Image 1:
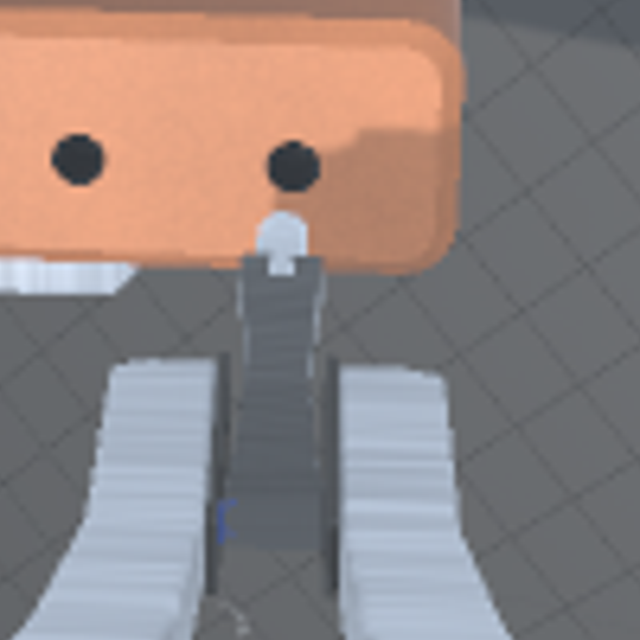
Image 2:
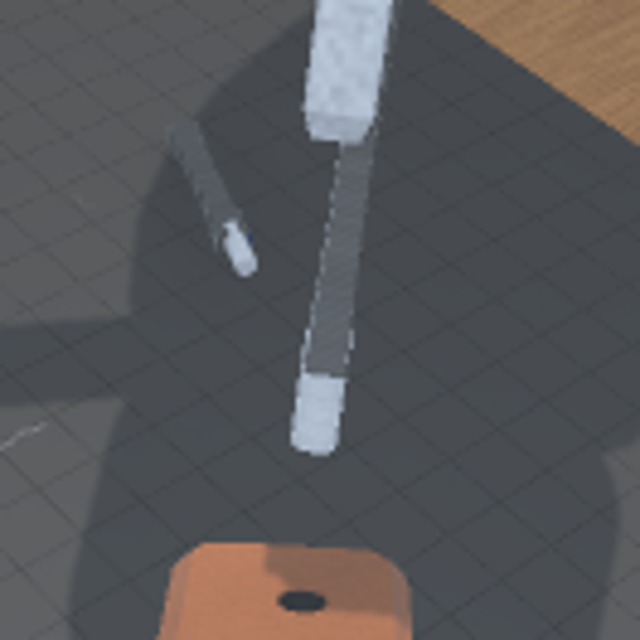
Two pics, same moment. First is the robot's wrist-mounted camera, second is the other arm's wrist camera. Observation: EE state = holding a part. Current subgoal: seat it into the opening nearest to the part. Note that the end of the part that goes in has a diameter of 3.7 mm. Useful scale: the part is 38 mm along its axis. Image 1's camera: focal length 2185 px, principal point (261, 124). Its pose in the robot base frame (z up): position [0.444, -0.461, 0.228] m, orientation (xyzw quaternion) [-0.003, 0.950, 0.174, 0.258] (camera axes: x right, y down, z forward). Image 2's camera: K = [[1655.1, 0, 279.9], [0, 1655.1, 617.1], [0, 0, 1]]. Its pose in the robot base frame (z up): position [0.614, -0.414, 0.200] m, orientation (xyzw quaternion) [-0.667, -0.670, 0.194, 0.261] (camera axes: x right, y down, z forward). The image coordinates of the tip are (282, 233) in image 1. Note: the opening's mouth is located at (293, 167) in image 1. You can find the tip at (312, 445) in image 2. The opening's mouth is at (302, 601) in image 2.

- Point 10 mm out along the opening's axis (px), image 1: (285, 212)
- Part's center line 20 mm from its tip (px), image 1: (278, 370)
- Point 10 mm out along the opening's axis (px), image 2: (309, 493)
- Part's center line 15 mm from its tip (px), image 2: (339, 264)
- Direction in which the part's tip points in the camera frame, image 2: [-0.13, 0.90, 0.41]
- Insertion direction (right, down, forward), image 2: [-0.05, 0.89, 0.45]
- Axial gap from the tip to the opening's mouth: 14 mm
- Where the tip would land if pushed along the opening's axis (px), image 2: (302, 601)
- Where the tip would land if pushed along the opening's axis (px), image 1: (294, 167)
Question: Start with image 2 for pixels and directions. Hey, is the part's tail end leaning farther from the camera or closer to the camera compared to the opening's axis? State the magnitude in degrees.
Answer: 3° farther
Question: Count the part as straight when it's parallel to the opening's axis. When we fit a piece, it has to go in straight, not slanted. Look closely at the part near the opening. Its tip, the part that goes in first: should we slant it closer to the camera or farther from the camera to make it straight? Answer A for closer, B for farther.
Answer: B
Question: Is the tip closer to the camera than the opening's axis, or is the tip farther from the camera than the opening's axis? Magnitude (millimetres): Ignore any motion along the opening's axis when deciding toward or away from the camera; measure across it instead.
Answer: 0 mm
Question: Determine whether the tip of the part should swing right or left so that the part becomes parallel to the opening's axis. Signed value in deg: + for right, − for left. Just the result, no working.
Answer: 5
